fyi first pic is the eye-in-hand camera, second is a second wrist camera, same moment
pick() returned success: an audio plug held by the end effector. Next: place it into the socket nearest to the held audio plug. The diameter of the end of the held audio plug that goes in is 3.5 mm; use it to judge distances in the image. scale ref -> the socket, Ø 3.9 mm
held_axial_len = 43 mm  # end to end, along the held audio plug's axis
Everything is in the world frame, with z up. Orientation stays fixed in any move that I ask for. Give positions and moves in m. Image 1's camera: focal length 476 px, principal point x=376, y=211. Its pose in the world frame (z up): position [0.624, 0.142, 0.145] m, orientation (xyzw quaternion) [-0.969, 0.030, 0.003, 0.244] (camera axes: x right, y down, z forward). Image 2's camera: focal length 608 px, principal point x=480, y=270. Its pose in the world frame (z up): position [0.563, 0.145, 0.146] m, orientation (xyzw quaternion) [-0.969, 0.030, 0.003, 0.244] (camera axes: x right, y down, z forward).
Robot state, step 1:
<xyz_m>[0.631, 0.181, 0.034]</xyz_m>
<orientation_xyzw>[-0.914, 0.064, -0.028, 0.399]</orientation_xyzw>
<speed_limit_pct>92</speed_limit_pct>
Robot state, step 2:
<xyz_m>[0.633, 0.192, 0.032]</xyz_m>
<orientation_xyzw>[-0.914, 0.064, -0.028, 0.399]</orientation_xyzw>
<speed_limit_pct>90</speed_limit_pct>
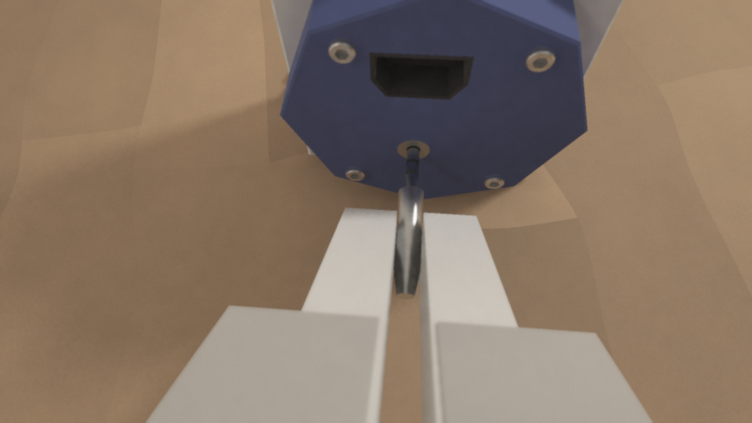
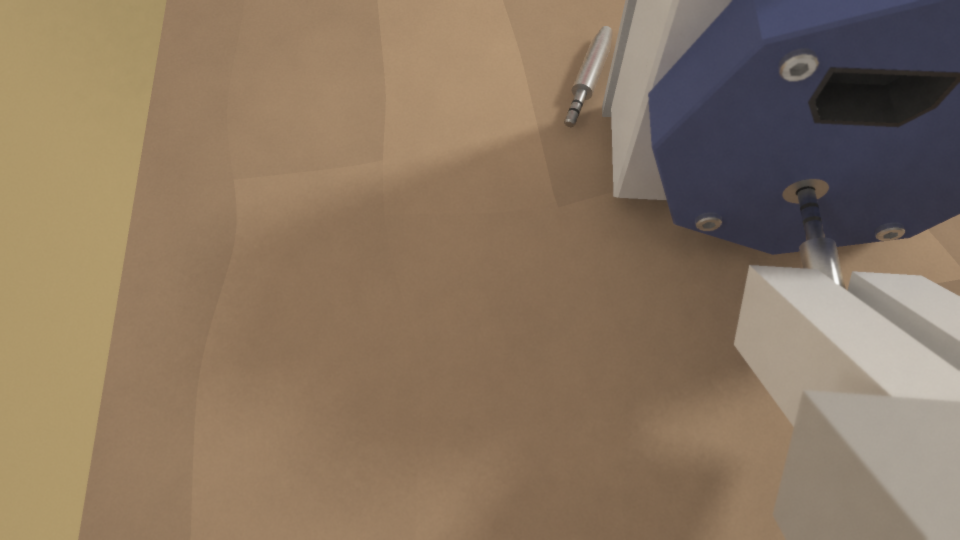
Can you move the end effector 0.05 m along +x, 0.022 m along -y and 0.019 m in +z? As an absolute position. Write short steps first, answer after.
Now at [0.633, 0.192, 0.032]
Move by [0.050, -0.022, 0.019]
x: 0.633 + 0.050 = 0.683
y: 0.192 - 0.022 = 0.170
z: 0.032 + 0.019 = 0.051
=> [0.683, 0.170, 0.051]
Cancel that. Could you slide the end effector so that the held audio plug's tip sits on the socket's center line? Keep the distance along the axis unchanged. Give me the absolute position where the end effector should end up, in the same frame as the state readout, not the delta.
[0.633, 0.192, 0.032]
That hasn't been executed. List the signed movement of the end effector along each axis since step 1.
[0.002, 0.011, -0.002]
